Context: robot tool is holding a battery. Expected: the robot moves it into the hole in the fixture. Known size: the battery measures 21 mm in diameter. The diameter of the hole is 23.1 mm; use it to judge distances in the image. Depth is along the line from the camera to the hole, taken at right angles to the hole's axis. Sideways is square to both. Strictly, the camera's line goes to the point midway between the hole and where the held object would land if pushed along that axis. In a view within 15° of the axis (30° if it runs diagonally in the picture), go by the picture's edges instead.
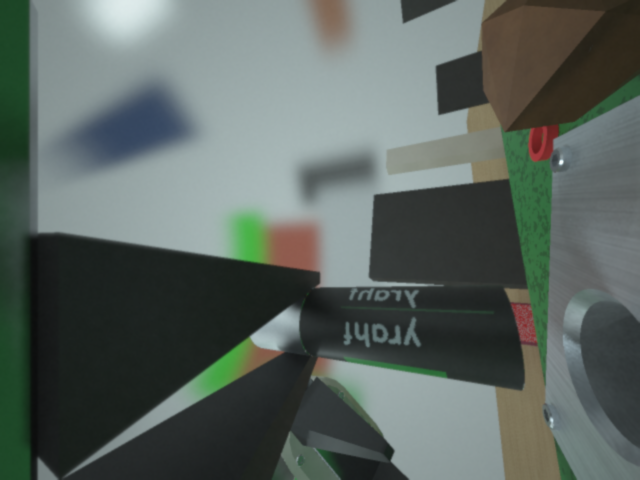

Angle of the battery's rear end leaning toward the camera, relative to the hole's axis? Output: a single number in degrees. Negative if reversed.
-5
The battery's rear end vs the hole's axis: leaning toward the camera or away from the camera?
away
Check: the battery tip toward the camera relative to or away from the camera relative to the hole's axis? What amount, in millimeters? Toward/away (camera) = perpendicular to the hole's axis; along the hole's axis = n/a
2.1 mm away
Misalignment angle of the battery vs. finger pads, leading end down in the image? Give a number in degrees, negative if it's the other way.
-7
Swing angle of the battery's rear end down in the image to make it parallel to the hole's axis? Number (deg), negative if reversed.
-3
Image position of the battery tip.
(510, 334)
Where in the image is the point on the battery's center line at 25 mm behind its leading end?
(392, 325)
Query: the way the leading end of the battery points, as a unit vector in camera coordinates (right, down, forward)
[0.86, -0.12, -0.50]
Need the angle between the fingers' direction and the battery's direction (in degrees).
95
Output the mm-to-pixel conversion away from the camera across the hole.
3.6
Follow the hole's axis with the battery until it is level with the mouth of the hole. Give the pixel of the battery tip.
(590, 343)
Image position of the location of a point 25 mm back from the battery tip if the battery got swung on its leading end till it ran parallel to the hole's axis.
(391, 319)
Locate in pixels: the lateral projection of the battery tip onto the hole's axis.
(516, 352)
